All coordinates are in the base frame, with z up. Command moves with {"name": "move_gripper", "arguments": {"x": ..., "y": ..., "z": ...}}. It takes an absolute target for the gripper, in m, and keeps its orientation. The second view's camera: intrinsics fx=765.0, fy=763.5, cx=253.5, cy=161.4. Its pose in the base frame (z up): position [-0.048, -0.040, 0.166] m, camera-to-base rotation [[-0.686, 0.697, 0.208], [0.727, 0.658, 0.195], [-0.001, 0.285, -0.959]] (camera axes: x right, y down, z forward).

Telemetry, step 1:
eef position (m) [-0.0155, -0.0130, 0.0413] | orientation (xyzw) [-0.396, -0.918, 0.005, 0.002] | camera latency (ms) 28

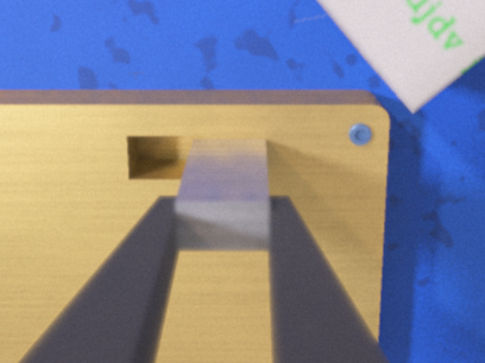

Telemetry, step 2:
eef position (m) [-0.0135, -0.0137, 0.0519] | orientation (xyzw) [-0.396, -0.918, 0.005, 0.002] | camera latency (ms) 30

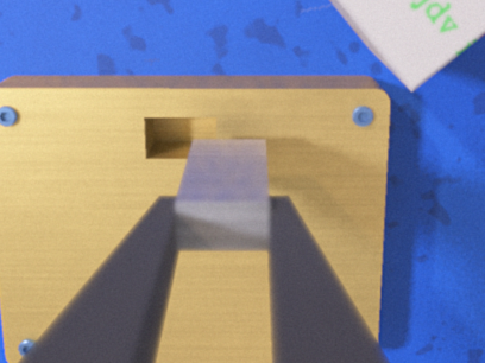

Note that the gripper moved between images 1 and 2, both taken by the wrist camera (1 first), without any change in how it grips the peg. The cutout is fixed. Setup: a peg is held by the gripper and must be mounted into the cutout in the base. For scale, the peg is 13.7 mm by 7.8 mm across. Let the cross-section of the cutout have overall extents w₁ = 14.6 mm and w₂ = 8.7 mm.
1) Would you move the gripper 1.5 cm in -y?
{"name": "move_gripper", "arguments": {"x": -0.0135, "y": -0.0287, "z": 0.0519}}
